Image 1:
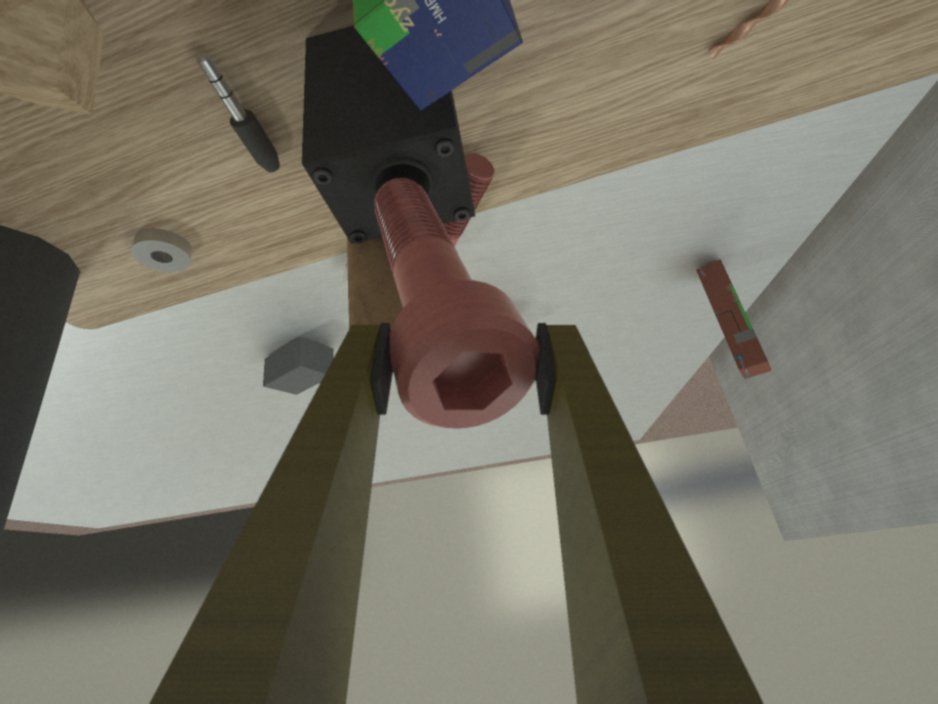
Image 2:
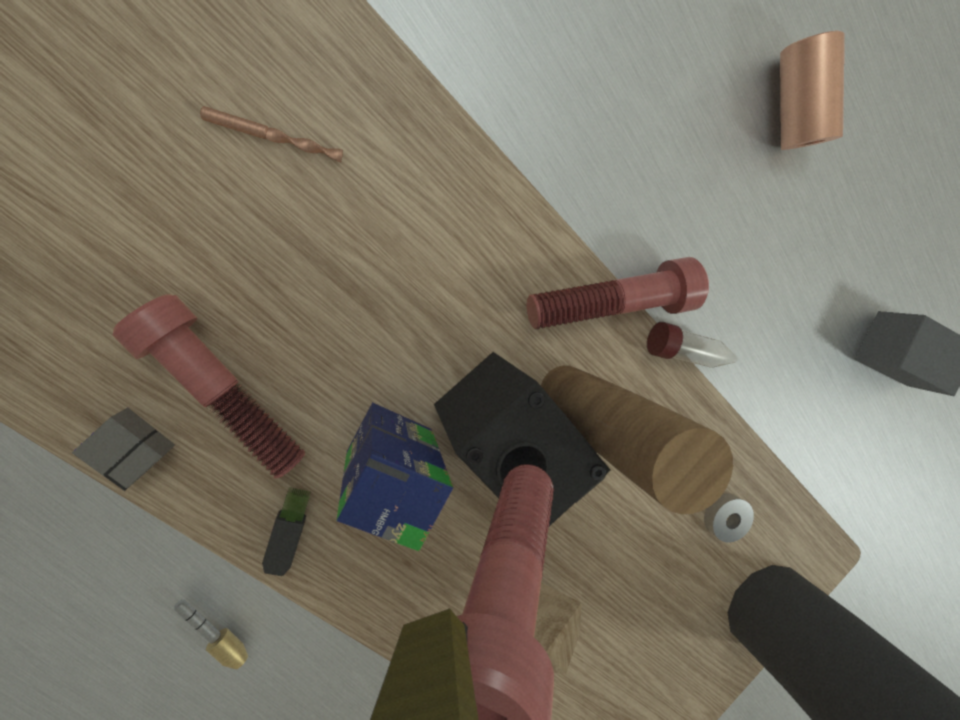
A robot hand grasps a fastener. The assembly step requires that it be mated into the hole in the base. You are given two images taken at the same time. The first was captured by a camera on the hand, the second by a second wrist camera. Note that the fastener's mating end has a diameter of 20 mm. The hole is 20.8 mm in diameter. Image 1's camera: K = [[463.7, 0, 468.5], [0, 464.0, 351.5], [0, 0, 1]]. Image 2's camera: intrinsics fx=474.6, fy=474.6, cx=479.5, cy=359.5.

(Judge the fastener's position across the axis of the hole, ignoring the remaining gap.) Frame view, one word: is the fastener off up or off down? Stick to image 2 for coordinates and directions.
down
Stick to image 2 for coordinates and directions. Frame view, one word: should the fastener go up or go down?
up
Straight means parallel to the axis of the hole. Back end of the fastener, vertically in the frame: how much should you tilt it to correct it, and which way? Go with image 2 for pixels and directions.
5°, up
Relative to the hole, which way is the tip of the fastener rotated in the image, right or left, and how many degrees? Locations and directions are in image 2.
Right, 25 degrees
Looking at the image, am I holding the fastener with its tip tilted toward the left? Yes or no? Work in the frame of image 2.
No
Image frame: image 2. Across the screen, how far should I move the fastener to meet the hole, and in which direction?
1.4 mm to the right
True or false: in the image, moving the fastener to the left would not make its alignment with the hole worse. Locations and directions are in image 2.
False
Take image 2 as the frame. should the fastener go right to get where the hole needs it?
yes
